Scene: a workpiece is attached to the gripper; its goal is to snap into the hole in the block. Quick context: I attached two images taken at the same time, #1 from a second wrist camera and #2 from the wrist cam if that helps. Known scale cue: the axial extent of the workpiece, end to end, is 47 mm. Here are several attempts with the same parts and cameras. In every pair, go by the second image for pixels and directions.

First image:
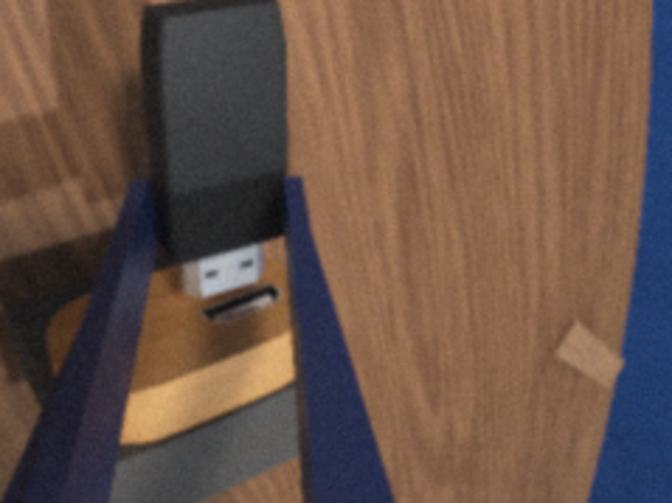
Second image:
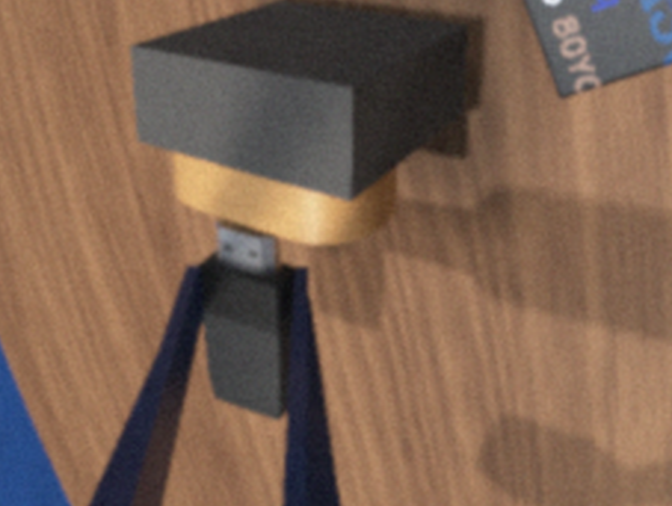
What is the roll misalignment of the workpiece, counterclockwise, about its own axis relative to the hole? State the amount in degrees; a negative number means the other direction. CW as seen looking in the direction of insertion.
-6
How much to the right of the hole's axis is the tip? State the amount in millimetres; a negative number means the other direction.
2.4
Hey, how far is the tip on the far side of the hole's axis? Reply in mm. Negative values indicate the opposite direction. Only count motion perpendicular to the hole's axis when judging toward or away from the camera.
-3.7
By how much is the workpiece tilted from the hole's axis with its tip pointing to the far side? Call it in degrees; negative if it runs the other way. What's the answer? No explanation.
0
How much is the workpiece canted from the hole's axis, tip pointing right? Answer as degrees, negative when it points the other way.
0
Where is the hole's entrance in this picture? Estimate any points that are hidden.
(231, 189)
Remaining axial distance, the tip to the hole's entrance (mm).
7.2 mm

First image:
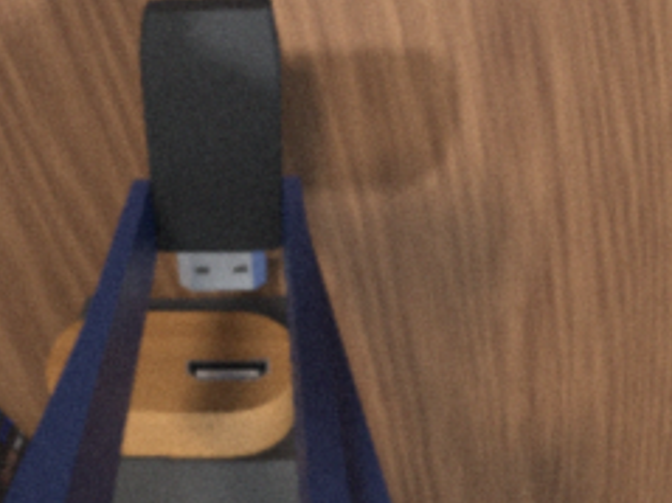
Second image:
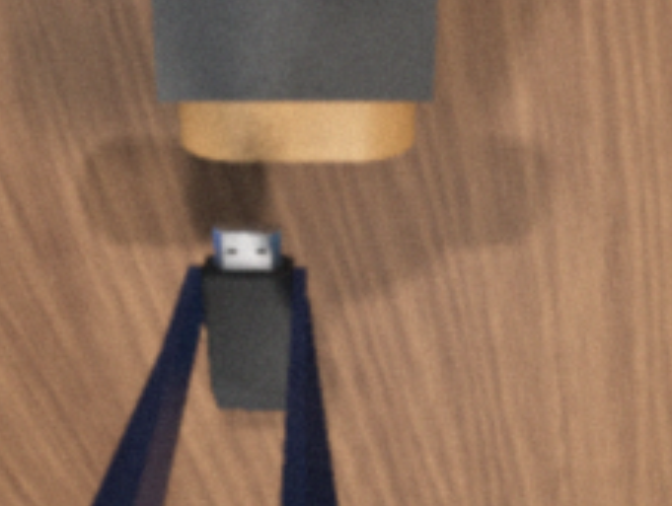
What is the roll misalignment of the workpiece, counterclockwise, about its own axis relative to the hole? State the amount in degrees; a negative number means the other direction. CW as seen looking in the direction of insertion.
0
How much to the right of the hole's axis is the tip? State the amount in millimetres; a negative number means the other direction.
0.0
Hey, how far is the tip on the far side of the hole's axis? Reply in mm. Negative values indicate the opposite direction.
0.0
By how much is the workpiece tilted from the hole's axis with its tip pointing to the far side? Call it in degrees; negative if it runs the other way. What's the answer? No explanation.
0
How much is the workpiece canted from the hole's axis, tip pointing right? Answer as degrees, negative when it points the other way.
0
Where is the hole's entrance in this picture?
(242, 138)
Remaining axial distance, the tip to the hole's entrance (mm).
19.9 mm

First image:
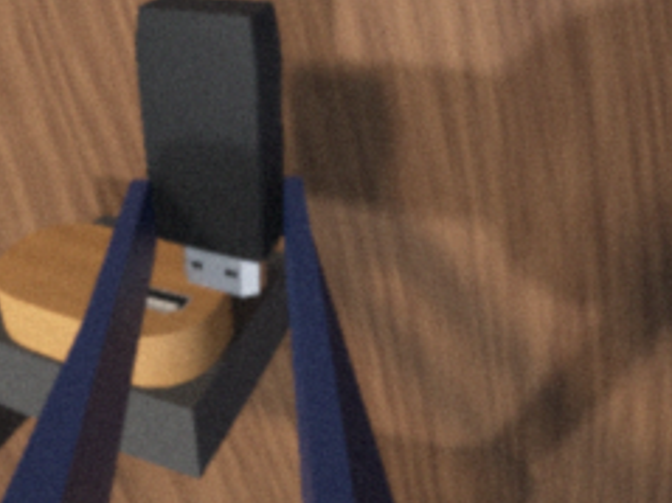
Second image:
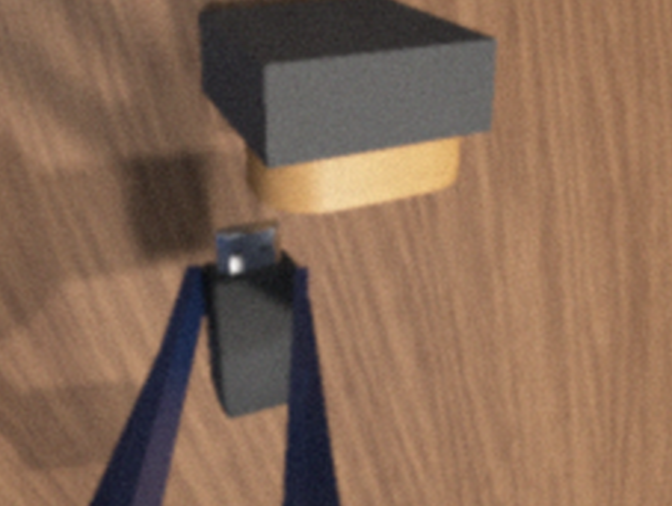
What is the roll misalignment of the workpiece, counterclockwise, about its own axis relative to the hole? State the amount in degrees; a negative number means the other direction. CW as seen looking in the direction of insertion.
-2
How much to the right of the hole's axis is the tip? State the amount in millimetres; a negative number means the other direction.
-13.7
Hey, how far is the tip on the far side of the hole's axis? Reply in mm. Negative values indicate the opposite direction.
-4.0
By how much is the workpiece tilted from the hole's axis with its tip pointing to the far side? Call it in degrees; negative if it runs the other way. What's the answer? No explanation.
0
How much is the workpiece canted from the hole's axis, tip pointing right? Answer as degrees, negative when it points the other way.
0
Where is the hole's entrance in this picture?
(313, 189)
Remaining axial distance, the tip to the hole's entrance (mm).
6.6 mm

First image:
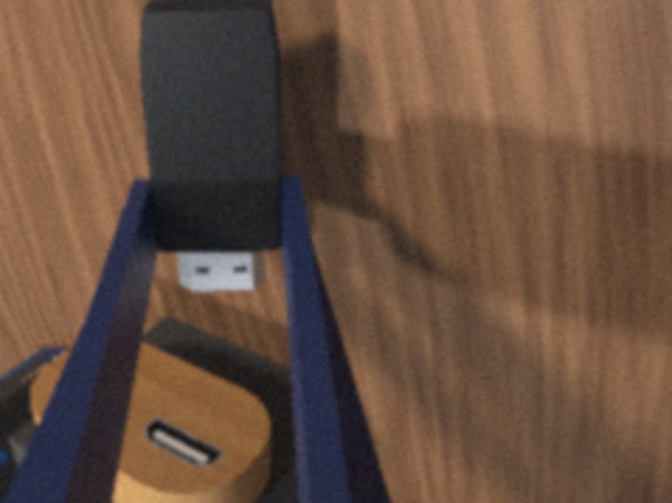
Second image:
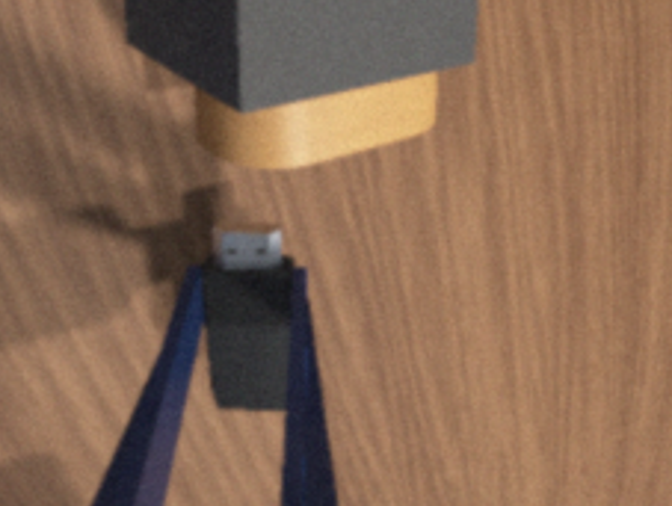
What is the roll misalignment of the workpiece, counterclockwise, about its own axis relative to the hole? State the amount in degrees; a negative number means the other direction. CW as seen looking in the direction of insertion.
34
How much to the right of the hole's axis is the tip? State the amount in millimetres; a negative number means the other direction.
-6.7
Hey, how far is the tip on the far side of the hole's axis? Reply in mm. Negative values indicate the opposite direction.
14.4
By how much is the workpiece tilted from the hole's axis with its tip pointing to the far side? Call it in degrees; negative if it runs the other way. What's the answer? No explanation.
0
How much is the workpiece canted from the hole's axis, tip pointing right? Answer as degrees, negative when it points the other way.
0
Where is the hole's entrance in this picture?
(279, 142)
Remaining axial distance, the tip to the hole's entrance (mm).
24.8 mm

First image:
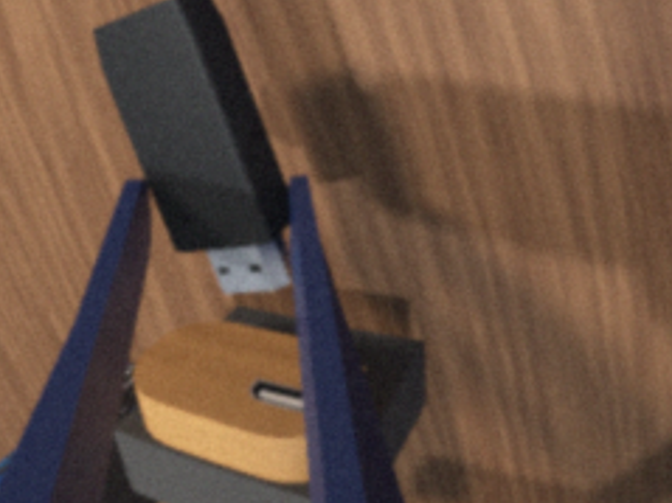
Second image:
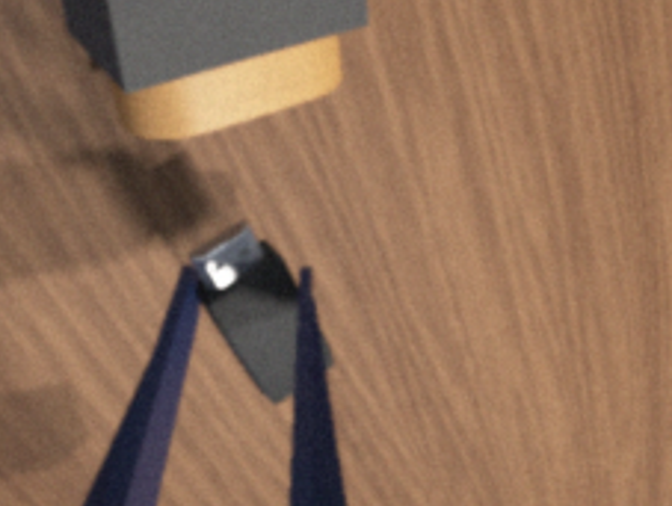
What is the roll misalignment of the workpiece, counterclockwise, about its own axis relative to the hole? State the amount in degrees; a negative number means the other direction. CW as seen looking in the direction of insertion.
0
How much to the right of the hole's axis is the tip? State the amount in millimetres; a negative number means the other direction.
1.3
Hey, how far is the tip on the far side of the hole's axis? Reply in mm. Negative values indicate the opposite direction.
-3.7
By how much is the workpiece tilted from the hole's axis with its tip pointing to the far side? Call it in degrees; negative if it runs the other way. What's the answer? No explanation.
-5
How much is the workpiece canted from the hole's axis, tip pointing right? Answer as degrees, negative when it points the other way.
-14
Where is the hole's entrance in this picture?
(187, 113)
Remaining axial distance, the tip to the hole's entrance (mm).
27.4 mm
